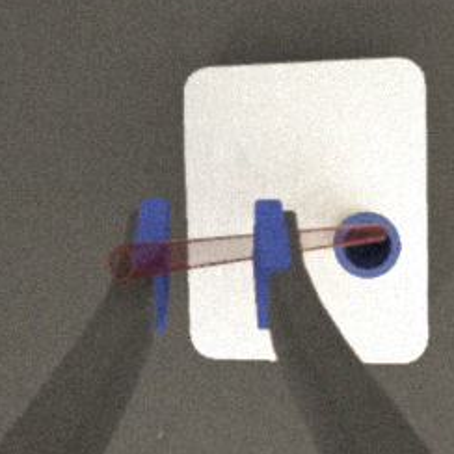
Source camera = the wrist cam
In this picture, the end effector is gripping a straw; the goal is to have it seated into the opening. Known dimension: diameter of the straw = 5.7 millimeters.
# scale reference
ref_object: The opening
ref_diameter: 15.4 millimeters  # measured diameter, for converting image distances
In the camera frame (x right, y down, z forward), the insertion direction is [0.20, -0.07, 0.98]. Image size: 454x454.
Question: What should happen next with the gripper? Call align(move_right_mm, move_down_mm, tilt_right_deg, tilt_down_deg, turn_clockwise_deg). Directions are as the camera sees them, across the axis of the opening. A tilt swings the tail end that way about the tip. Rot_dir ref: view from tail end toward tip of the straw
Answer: align(-3.6, 5.7, 21, 3, 0)
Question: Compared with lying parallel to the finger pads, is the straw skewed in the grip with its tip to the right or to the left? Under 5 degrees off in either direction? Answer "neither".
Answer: right
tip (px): [379, 231]
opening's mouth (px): [367, 245]
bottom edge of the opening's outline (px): [366, 269]
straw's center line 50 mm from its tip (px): [312, 239]
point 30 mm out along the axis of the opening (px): [368, 259]
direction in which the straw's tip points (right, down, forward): [0.53, -0.01, 0.85]
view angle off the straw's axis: 19 degrees
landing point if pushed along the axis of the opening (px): [378, 228]
